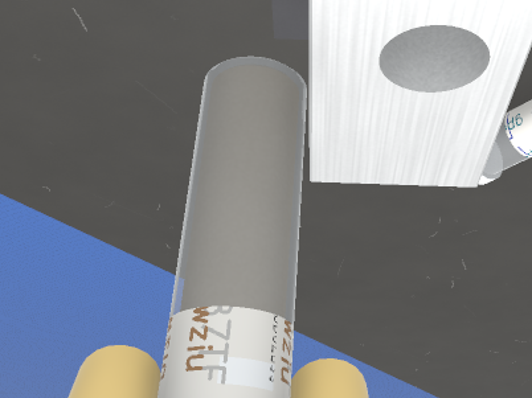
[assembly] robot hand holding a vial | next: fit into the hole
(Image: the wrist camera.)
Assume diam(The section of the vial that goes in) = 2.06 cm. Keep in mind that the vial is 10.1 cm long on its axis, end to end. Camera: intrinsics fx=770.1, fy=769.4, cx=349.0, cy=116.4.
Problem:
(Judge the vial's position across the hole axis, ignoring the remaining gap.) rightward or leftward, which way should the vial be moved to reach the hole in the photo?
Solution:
rightward

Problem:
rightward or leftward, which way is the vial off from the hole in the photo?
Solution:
leftward

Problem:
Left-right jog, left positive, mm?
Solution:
-35.9 mm

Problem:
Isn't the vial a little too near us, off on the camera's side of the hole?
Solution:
No
